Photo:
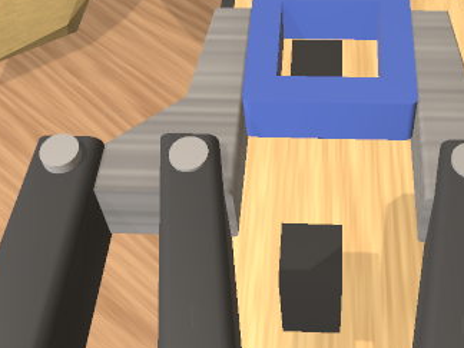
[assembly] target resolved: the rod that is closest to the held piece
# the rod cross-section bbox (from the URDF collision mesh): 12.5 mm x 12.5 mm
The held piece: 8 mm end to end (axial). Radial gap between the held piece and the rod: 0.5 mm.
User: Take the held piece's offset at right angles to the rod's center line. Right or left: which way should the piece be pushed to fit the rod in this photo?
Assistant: It should be pushed to the left.

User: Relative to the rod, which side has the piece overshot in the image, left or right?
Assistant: Right

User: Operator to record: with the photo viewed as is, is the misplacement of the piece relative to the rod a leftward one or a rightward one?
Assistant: Rightward

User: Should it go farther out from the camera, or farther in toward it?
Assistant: Farther out from the camera, 4.0 mm.
